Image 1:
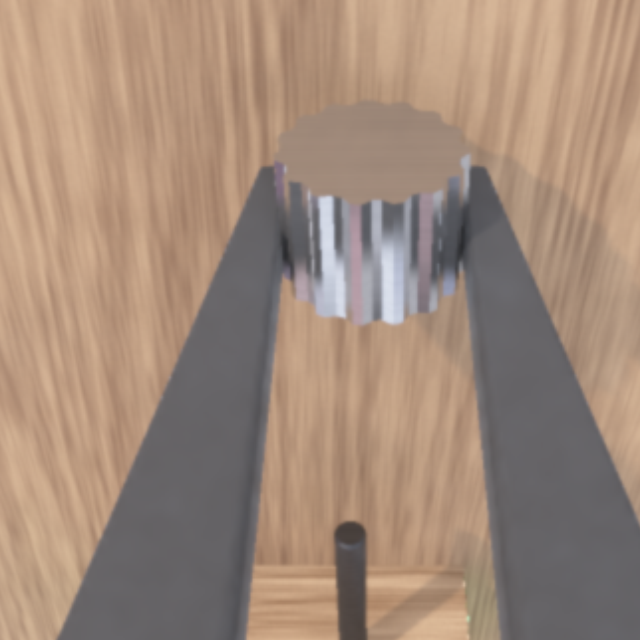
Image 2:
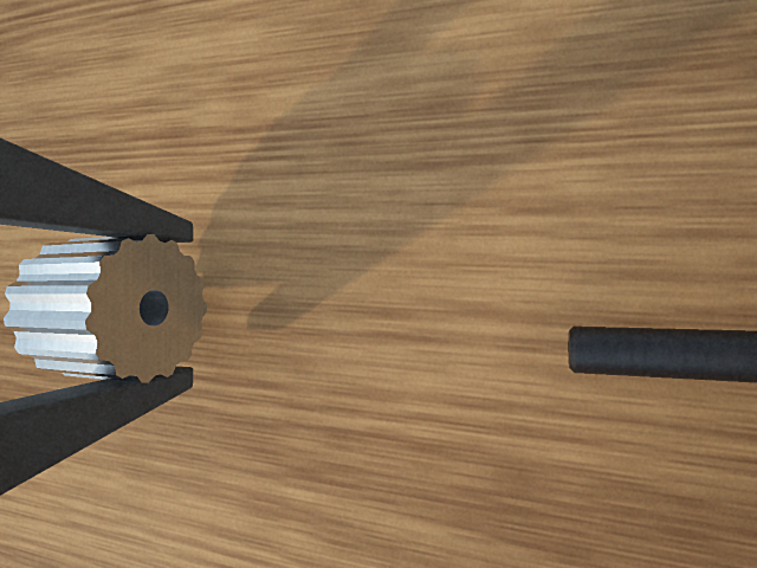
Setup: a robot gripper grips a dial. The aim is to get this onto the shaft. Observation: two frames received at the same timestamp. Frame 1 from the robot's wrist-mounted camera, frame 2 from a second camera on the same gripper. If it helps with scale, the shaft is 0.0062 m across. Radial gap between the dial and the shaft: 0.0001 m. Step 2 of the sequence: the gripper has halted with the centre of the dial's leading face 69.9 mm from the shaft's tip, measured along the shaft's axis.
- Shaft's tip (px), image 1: [350, 533]
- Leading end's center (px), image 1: [372, 264]
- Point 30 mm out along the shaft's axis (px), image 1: [347, 436]
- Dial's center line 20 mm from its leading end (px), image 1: [371, 150]
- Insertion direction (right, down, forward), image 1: [0.00, 0.76, 0.65]
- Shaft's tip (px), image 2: [569, 349]
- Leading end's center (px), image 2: [154, 308]
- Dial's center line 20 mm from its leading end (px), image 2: [78, 306]
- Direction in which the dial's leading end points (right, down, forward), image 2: [0.92, -0.01, -0.38]
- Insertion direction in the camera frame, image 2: [0.95, 0.00, -0.31]
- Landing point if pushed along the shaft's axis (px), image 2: [568, 316]
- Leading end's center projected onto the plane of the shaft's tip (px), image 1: [373, 528]
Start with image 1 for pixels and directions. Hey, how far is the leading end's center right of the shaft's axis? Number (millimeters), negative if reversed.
4.4
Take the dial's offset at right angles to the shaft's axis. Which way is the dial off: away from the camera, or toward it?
away
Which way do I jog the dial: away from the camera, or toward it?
toward
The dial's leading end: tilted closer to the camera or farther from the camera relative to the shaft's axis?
Closer
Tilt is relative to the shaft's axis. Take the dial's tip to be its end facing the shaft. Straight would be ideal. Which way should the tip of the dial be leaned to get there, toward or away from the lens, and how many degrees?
Away from the lens, 4°
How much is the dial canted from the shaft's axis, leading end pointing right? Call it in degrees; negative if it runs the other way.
0
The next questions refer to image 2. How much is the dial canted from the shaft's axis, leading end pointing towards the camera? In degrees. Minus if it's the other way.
4
